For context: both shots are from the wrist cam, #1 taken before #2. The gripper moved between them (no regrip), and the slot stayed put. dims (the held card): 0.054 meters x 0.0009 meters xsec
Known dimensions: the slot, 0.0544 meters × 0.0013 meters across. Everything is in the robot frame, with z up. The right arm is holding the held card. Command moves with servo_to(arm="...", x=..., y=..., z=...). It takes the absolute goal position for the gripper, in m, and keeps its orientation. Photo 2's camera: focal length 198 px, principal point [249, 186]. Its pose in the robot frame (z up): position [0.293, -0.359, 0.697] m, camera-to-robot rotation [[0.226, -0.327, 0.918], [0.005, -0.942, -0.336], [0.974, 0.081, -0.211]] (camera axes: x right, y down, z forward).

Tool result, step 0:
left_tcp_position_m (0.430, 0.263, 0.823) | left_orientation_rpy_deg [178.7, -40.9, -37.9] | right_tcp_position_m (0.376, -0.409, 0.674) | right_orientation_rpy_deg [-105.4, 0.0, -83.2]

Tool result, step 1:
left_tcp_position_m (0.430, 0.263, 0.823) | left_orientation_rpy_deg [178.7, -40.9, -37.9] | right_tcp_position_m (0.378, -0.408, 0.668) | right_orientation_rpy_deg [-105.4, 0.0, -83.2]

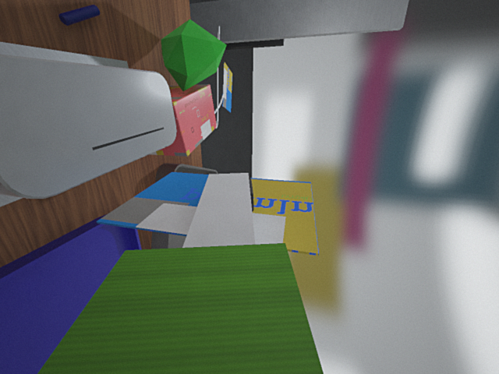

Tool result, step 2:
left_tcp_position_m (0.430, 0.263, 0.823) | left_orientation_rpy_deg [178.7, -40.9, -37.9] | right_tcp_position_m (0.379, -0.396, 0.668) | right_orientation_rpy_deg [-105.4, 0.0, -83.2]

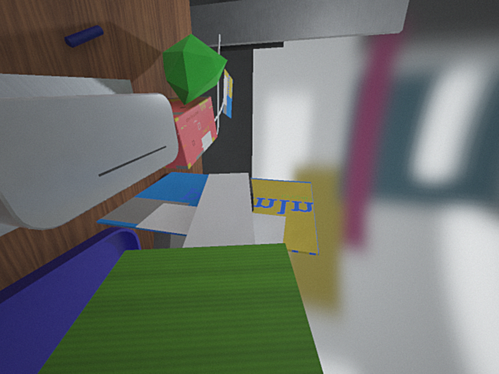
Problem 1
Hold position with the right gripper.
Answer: servo_to(arm="right", x=0.379, y=-0.396, z=0.668)
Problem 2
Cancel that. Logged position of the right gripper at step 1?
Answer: (0.378, -0.408, 0.668)
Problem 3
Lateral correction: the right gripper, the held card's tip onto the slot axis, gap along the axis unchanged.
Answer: servo_to(arm="right", x=0.396, y=-0.382, z=0.668)
